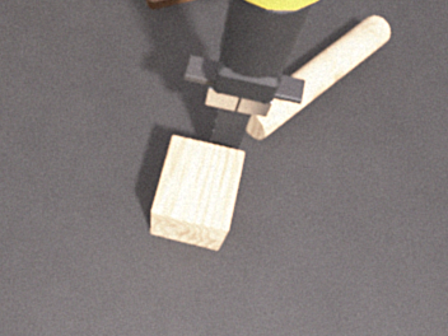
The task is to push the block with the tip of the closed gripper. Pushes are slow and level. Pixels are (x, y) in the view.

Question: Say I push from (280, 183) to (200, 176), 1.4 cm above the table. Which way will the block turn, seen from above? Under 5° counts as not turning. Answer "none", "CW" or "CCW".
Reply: CCW

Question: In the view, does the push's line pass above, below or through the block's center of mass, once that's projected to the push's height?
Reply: Above it

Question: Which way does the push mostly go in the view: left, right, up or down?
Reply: left
